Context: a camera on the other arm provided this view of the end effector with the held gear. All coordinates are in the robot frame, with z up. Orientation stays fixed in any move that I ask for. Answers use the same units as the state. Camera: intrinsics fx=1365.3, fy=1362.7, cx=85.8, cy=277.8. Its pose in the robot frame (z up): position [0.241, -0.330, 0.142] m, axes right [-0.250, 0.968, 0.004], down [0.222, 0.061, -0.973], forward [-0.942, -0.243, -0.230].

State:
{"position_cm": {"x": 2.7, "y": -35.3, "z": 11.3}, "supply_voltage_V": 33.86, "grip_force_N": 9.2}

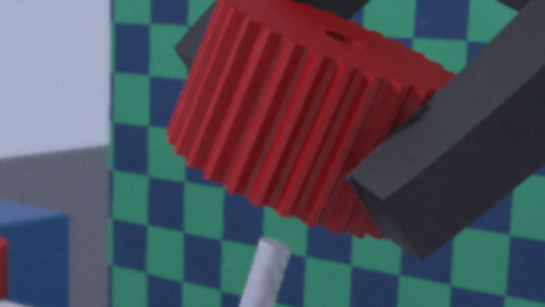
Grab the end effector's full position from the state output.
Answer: {"x": 2.7, "y": -35.3, "z": 11.3}

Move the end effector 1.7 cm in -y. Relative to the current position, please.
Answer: {"x": 0.0, "y": -1.7, "z": 0.0}
